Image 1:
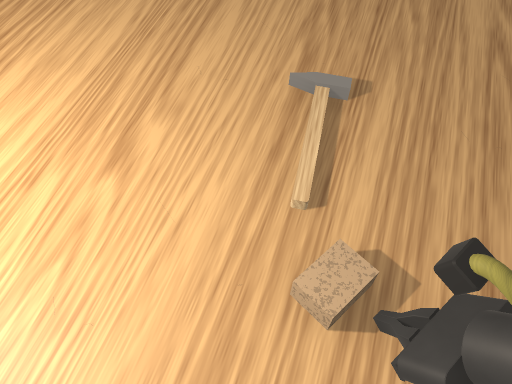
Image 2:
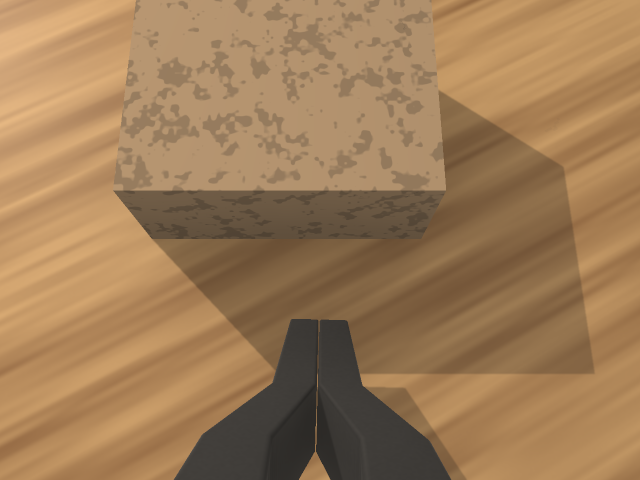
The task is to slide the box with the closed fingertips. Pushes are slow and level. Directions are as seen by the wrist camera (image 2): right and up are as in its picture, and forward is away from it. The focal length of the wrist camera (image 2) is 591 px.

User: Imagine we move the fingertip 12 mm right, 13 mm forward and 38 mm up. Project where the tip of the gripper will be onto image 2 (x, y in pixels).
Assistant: (367, 191)

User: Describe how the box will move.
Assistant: It slides, and turns counterclockwise by about 20° (seen from above).
